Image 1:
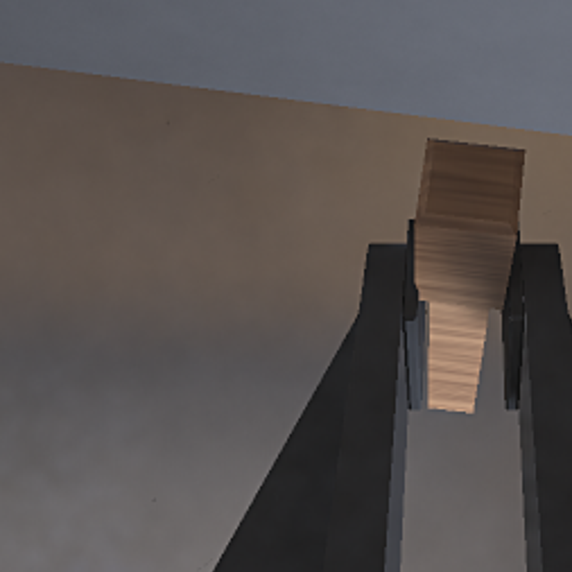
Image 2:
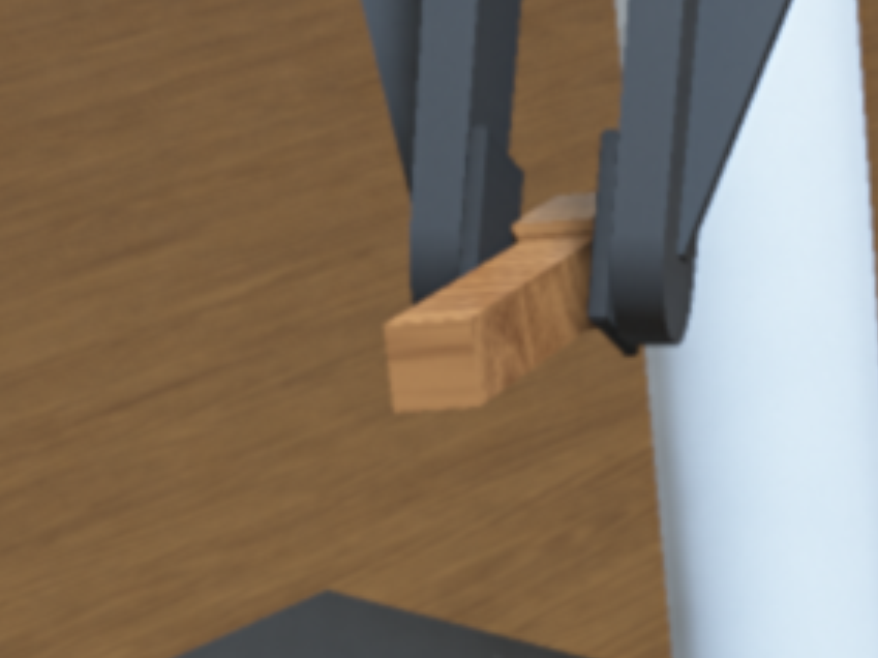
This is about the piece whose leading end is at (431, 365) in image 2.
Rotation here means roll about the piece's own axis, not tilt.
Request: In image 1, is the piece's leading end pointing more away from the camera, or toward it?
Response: away
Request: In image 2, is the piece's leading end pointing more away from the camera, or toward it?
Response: toward
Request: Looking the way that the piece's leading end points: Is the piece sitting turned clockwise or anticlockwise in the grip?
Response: clockwise
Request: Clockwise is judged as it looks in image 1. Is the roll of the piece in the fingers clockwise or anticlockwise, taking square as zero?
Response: clockwise
